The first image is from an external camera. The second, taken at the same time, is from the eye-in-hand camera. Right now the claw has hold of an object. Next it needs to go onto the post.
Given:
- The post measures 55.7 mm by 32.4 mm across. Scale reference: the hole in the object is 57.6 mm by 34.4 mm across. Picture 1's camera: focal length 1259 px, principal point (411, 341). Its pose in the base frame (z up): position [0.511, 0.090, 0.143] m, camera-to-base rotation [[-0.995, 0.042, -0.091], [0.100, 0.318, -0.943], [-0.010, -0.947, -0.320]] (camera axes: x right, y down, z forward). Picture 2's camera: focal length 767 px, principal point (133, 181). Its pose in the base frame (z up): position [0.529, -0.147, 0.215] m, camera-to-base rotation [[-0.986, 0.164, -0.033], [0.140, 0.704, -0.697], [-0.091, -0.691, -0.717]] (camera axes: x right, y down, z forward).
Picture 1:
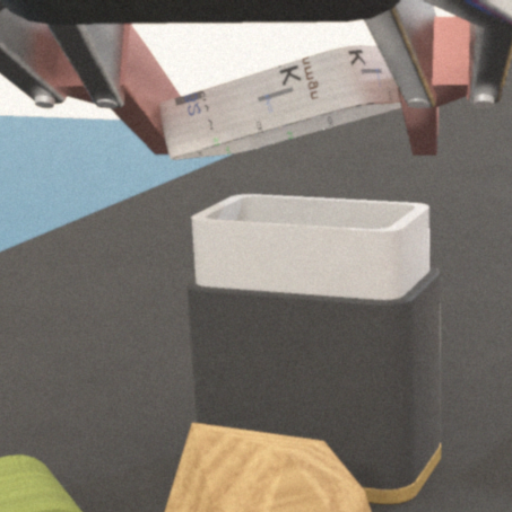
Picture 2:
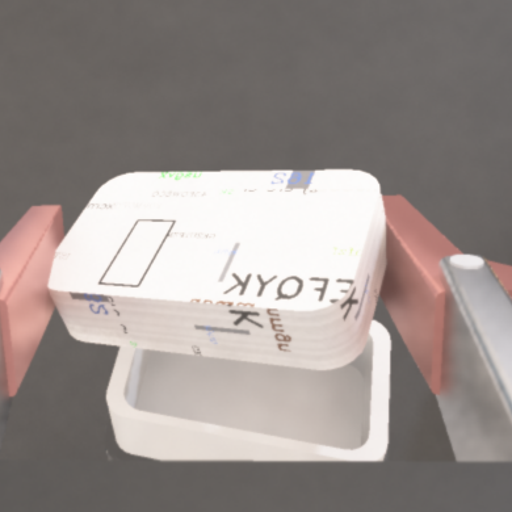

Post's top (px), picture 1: (311, 211)
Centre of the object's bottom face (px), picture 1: (293, 131)
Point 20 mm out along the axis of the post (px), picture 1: (309, 133)
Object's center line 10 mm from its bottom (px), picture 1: (284, 92)
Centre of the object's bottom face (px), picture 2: (223, 284)
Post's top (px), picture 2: (249, 366)
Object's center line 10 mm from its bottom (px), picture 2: (210, 246)
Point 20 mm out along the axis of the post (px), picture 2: (251, 311)
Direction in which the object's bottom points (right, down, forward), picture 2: [0.31, 0.79, 0.52]
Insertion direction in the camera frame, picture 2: [0.09, 0.69, 0.72]
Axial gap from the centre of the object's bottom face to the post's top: 20 mm
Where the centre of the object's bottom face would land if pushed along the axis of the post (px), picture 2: (224, 338)
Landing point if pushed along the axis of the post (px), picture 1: (296, 205)
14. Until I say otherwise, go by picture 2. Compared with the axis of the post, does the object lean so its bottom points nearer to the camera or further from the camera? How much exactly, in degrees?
Nearer, 11 degrees
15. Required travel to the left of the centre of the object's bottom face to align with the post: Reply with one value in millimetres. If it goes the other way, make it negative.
-5
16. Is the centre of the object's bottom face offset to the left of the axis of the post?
Yes
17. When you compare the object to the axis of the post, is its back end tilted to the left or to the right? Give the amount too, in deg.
Left, 14 degrees
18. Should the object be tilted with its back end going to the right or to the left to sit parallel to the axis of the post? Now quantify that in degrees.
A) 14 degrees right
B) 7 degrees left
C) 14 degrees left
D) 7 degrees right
A
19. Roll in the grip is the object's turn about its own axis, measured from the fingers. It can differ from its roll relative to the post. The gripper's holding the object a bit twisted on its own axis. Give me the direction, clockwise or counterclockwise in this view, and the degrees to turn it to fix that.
Counterclockwise, 21°
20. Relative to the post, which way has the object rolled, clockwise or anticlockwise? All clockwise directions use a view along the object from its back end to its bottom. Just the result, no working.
Clockwise
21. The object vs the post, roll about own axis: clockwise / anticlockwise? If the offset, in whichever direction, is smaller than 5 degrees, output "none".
Clockwise
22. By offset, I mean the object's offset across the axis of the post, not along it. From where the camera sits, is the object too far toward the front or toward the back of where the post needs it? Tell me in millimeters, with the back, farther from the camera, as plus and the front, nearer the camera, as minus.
+6 mm
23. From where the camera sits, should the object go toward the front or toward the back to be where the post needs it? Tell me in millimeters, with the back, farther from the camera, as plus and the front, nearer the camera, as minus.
-6 mm
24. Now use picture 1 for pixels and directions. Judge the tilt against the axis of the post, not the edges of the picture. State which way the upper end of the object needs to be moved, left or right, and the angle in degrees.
Right, 11 degrees
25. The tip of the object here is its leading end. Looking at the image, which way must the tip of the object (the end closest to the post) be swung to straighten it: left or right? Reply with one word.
left
